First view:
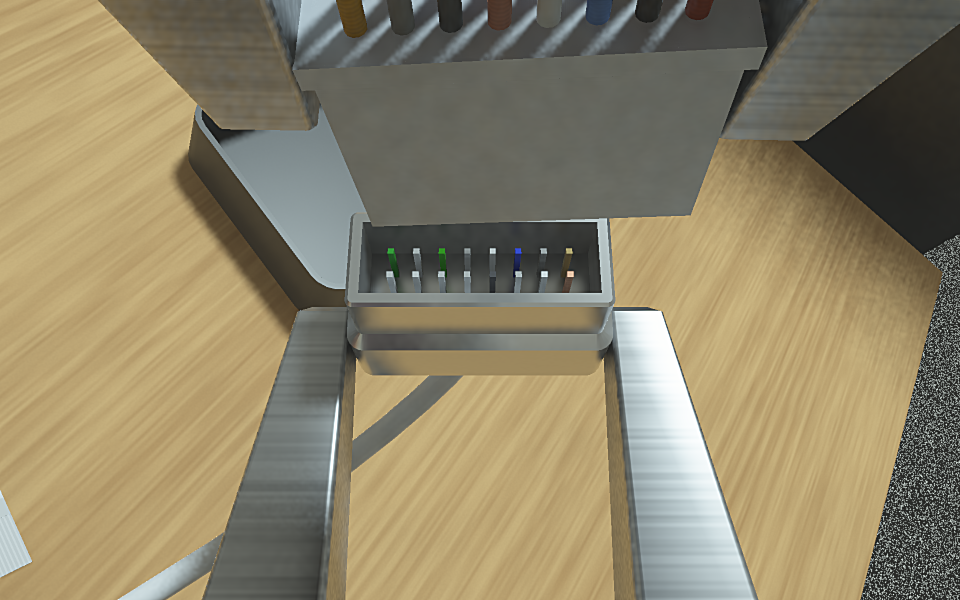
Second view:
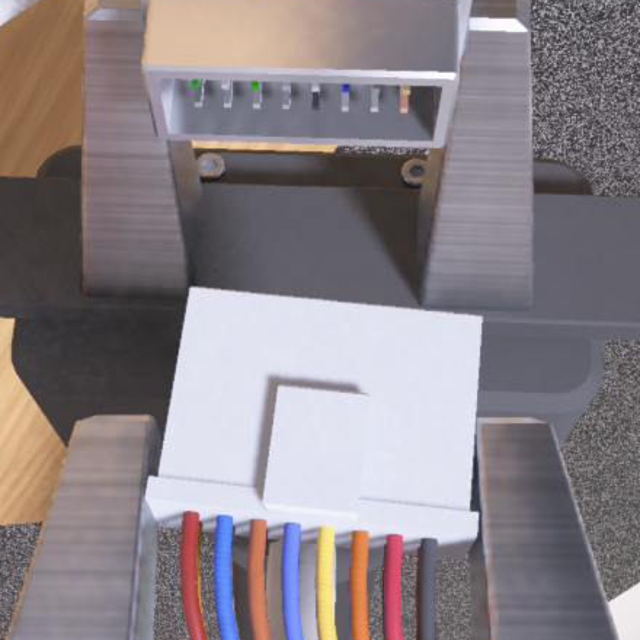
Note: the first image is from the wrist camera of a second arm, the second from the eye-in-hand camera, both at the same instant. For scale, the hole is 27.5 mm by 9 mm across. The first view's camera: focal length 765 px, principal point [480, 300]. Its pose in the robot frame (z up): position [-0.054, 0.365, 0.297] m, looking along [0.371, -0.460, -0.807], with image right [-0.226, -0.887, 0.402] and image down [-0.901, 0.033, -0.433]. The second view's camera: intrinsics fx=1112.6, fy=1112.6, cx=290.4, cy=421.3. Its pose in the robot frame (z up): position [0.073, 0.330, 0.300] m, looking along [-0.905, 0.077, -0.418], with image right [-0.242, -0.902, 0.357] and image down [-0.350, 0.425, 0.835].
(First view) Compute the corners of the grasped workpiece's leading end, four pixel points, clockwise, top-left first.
[378, 145], [679, 132], [690, 217], [373, 228]
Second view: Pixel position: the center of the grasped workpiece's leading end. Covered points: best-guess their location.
[334, 319]
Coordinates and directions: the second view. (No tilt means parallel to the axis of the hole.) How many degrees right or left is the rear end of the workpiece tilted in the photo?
4.2° left.
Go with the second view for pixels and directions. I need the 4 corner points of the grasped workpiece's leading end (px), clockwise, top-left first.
[190, 284], [482, 313], [469, 352], [199, 324]
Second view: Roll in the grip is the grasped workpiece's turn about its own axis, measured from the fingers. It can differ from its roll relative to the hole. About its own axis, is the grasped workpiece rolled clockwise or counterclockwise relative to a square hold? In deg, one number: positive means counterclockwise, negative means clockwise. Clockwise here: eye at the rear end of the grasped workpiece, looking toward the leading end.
0.0
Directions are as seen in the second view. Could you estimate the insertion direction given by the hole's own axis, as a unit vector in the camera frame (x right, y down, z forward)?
[0.05, -0.94, 0.35]
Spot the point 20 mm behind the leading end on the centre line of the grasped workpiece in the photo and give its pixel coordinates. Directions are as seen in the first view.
[523, 12]
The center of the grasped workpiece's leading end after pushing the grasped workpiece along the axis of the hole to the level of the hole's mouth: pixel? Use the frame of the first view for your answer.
[517, 279]
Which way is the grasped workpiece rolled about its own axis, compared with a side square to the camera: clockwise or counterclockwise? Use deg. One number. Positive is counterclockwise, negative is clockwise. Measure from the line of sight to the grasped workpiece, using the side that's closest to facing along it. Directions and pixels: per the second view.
1.8
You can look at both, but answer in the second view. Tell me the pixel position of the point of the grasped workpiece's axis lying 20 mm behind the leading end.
[310, 519]
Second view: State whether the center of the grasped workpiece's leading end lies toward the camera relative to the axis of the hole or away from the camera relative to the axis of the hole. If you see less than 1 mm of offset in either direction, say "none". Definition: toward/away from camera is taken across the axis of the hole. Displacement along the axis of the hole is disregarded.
away
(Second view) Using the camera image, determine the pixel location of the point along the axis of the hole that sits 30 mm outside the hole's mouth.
[285, 388]
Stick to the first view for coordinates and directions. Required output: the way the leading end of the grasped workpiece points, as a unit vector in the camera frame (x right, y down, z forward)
[0.07, 0.39, 0.92]
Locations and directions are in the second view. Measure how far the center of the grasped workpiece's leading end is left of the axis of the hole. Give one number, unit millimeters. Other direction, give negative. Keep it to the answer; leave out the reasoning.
-4.3
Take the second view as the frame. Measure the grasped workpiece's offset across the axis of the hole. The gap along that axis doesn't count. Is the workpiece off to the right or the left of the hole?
It's off to the right.
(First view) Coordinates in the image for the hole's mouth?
[480, 256]
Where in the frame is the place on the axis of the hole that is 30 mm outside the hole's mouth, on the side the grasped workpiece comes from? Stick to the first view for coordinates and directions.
[480, 92]
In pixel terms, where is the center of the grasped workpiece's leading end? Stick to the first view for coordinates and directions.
[528, 180]
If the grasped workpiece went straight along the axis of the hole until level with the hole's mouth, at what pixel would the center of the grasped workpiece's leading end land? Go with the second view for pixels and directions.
[341, 129]
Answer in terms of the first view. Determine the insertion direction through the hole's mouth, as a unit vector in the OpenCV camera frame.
[0.00, 0.38, 0.92]
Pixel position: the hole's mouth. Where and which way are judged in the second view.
[300, 110]
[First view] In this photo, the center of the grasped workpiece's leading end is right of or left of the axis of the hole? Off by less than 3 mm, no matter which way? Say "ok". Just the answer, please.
right
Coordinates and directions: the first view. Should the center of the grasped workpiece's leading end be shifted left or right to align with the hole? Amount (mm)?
left, 4.4 mm
